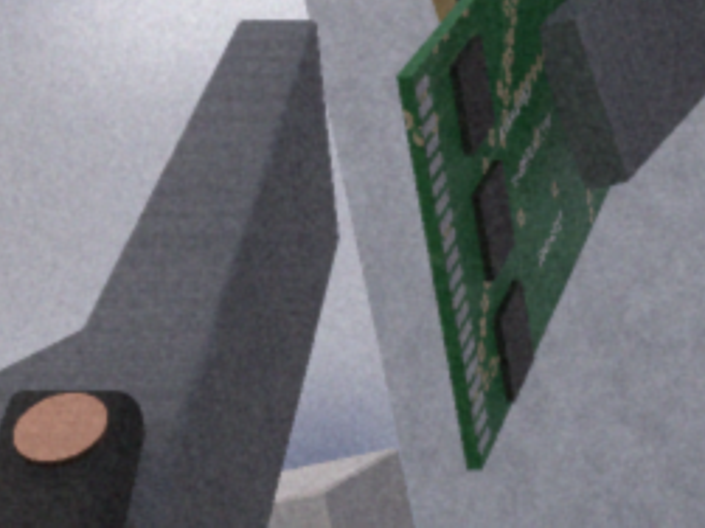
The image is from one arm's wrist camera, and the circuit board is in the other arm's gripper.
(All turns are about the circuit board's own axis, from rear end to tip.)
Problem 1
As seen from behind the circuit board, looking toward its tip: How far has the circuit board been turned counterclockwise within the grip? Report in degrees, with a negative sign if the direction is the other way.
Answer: +12
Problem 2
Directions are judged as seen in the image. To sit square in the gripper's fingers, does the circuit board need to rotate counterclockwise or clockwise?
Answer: Counterclockwise
